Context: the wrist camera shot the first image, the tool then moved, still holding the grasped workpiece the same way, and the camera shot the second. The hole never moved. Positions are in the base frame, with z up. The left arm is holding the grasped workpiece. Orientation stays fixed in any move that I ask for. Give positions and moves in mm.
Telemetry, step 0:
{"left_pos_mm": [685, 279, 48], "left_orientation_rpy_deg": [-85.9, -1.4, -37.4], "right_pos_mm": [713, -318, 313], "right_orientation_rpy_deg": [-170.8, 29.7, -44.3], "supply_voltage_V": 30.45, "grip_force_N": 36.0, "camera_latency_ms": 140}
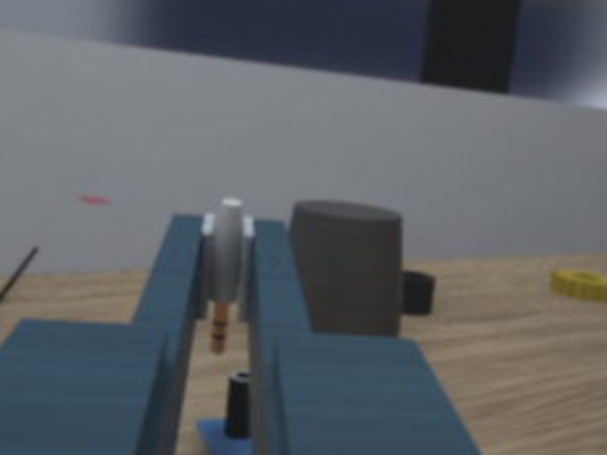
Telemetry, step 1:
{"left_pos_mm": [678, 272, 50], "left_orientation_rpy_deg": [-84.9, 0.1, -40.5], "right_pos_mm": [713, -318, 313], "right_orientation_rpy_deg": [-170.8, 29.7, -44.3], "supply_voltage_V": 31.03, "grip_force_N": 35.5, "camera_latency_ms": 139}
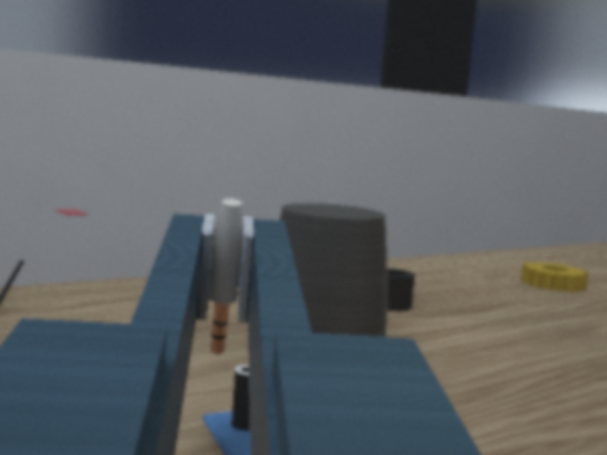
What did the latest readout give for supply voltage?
31.03 V

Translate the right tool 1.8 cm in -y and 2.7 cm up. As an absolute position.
[713, -336, 340]

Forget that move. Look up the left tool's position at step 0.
[685, 279, 48]
